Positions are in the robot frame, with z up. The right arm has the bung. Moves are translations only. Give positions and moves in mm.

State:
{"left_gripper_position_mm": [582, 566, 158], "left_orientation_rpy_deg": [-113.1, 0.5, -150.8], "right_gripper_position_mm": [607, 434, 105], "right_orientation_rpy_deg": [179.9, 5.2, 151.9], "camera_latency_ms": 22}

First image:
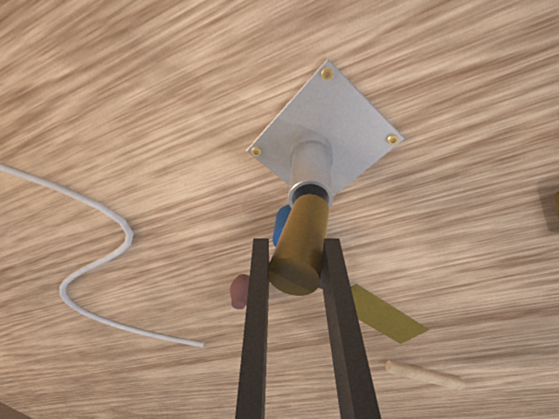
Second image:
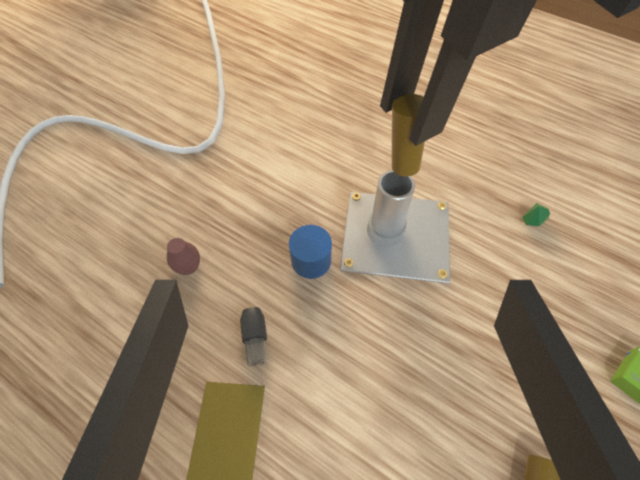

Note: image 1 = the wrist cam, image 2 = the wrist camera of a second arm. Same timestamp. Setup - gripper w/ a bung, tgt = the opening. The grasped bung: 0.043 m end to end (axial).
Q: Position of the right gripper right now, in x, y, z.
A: [607, 434, 105]
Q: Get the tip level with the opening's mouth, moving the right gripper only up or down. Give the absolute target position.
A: [607, 434, 91]
